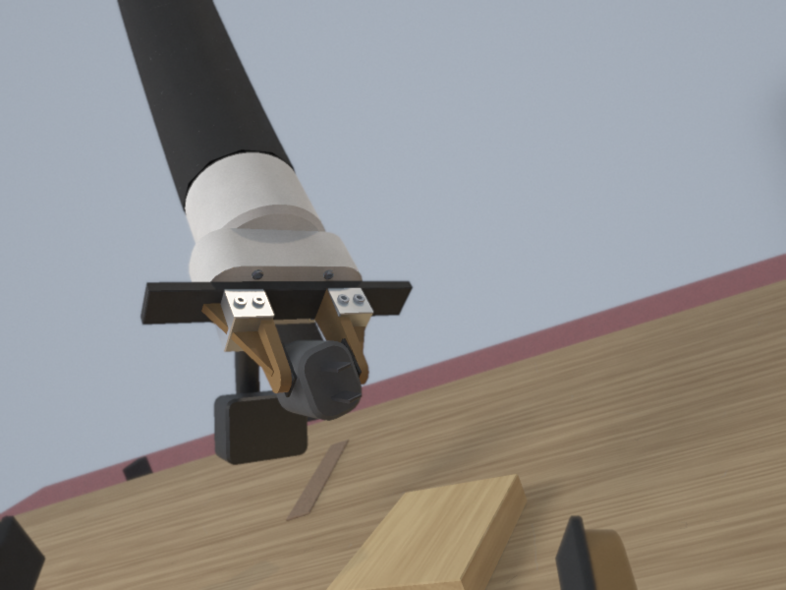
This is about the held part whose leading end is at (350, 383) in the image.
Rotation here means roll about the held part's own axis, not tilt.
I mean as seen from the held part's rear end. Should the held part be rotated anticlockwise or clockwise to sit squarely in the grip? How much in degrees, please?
19° anticlockwise
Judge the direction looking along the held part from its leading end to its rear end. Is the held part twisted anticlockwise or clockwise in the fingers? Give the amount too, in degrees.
19° anticlockwise
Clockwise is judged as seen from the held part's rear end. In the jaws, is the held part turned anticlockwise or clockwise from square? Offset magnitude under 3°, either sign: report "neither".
clockwise
